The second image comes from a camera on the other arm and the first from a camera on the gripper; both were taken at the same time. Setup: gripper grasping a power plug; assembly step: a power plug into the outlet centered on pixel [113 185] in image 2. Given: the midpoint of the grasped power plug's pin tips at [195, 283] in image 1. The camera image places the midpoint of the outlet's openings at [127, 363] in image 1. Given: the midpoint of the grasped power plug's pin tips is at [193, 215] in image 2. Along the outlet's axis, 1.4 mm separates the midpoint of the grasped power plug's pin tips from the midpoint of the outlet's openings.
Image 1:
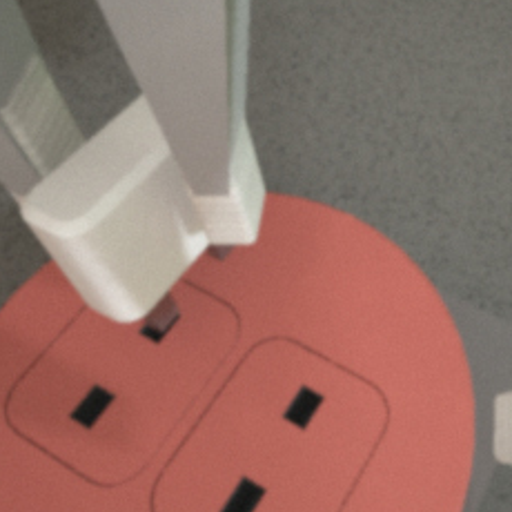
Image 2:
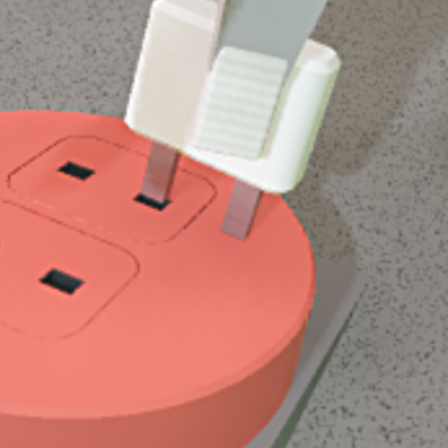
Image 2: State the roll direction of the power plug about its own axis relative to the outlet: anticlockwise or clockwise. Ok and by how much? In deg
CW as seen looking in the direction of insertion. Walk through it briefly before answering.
Across its tip, its midline runs from [142, 191] to [246, 239]
Matched to the outlet, that would run from [143, 191] to [245, 239]
So it's rolled about 1° anticlockwise
=> anticlockwise, 1 degree
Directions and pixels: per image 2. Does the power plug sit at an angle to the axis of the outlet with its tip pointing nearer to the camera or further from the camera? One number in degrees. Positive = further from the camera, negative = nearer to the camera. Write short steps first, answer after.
Tip at [193, 215]
10 mm back along its center line: [204, 179]
If it were straight, that would be at [199, 179]
The difference has a component of 1.0 px further from the camera
At about 2.17 px/mm, that's 1.0 / 2.17 = 0.5 mm
Its back end leans asin(0.5 / 10) = 3° that way, so its tip points nearer to the camera
=> -3
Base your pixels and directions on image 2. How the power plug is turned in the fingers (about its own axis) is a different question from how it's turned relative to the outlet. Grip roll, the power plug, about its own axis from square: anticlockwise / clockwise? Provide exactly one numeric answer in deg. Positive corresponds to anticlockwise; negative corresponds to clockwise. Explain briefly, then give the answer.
Across its tip, its midline runs from [142, 191] to [246, 239]
Square in the fingers, that would run from [136, 203] to [250, 226]
So it's rolled about 27° clockwise
=> -27
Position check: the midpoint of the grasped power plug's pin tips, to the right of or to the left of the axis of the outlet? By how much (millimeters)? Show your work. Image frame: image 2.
Tip at [193, 215], outlet at [113, 185]
Gap along the axis ≈ 1.4 mm
Pushed straight in, it lands at [193, 219]
Its miss has a component of 82.9 px to the right
Scale that way ≈ 4.08 px/mm
Offset = 82.9 / 4.08 = 20.3 mm
=> right, 20.3 mm
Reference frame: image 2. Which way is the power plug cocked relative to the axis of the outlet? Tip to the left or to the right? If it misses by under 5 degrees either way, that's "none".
left
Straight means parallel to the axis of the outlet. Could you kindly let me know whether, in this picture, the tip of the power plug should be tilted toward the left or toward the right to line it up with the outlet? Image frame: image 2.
The tip should be tilted toward the right.
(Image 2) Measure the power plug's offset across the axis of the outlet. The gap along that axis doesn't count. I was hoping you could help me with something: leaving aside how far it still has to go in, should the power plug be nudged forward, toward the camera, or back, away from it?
back
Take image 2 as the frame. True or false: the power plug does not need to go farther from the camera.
False
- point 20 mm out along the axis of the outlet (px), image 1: [94, 329]
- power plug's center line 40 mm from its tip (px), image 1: [142, 173]
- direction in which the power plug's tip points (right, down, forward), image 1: [0.00, 0.64, 0.77]
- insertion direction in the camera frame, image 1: [-0.04, 0.55, 0.84]
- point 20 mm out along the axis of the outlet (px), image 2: [121, 114]
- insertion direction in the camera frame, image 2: [-0.15, 0.86, 0.49]
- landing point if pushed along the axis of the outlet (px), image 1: [197, 286]
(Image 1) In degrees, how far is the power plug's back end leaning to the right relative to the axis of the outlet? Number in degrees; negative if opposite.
-2
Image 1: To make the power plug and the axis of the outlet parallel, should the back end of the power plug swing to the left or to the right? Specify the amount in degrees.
right, 2 degrees
